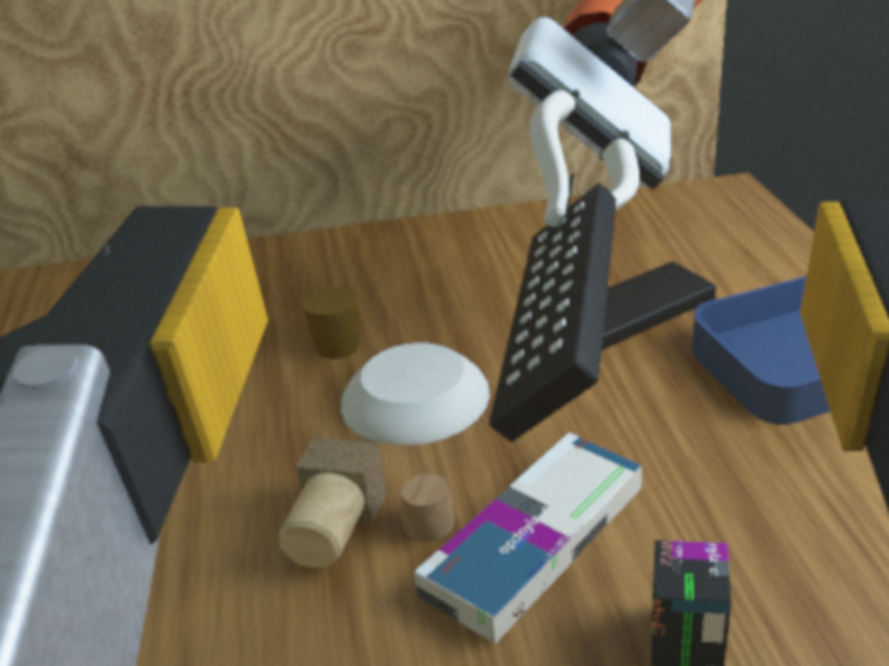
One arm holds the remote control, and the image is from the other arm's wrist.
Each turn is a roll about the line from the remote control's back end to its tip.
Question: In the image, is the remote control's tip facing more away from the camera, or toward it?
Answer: Toward
